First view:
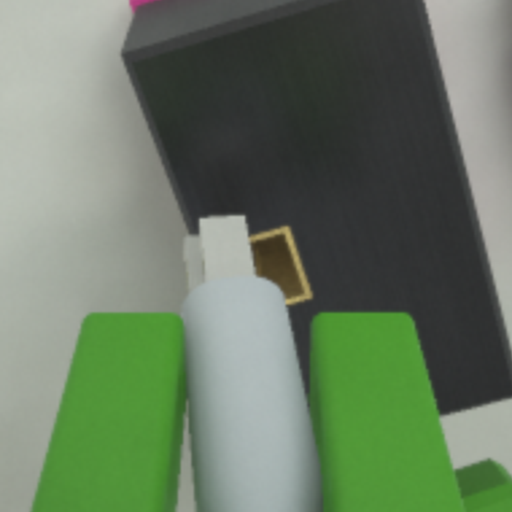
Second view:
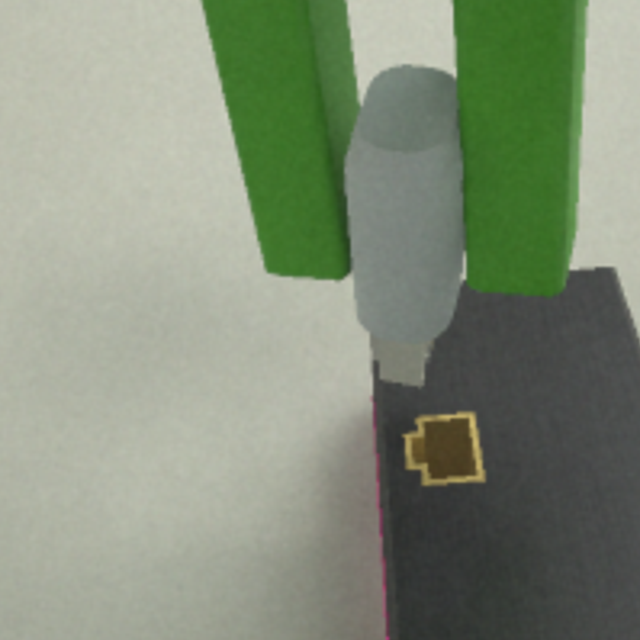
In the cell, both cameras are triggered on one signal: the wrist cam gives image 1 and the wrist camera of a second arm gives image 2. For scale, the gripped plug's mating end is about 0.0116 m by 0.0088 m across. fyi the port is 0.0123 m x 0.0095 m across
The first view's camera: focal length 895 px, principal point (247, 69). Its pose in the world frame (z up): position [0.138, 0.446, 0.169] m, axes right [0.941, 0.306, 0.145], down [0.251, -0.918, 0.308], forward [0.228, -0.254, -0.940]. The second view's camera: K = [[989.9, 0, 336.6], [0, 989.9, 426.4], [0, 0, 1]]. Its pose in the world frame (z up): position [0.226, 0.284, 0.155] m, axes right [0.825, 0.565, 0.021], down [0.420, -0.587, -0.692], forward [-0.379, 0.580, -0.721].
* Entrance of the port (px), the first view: (273, 269)
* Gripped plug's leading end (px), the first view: (221, 245)
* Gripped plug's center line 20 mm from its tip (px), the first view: (237, 351)
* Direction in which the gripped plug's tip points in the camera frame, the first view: [-0.12, -0.53, 0.84]
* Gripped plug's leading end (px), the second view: (409, 354)
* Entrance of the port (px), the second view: (449, 447)
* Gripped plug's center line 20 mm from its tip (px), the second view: (409, 271)
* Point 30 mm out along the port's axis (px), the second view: (443, 296)
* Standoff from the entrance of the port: 9.1 mm
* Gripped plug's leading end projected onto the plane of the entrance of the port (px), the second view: (412, 395)
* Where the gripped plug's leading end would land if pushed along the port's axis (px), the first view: (222, 214)
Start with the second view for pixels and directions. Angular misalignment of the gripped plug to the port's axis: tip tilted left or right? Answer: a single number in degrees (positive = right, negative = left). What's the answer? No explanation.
-3
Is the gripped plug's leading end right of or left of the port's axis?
Left
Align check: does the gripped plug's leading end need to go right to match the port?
Yes
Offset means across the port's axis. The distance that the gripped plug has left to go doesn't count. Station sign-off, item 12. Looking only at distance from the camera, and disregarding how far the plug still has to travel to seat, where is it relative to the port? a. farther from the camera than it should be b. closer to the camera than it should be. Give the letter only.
a
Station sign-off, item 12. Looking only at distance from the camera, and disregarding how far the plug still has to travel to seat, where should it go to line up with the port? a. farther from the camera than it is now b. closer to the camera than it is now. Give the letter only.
b
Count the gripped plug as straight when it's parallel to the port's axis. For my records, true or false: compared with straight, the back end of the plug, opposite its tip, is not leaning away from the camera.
True
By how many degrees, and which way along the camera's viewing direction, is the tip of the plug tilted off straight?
13° away from the camera
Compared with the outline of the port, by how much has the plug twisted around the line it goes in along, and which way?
Clockwise, 17°.
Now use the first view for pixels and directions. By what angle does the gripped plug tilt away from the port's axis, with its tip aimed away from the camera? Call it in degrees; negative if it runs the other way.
-12
